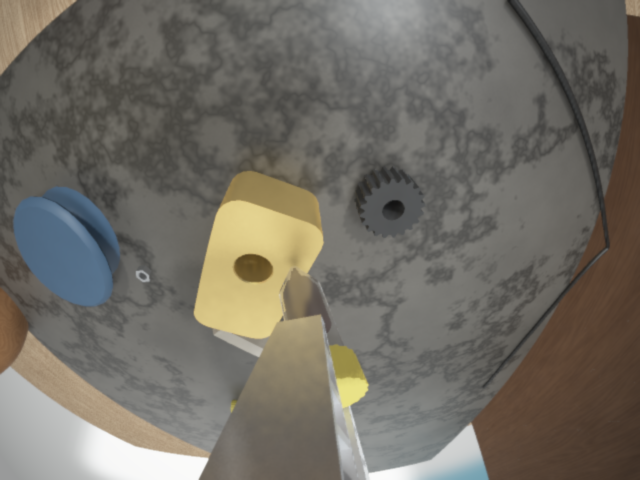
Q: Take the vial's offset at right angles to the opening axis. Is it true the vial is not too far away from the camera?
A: Yes

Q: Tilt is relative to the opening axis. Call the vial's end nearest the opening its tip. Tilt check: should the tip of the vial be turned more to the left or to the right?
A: right

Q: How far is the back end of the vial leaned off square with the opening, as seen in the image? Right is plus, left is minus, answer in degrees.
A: 9°

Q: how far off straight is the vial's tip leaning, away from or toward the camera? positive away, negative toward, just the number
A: +7°

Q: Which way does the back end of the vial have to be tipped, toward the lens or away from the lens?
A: Away from the lens

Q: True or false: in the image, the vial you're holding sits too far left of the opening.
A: False

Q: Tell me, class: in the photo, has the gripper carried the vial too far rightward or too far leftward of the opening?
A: It has carried it too far rightward.

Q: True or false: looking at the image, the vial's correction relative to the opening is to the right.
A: False
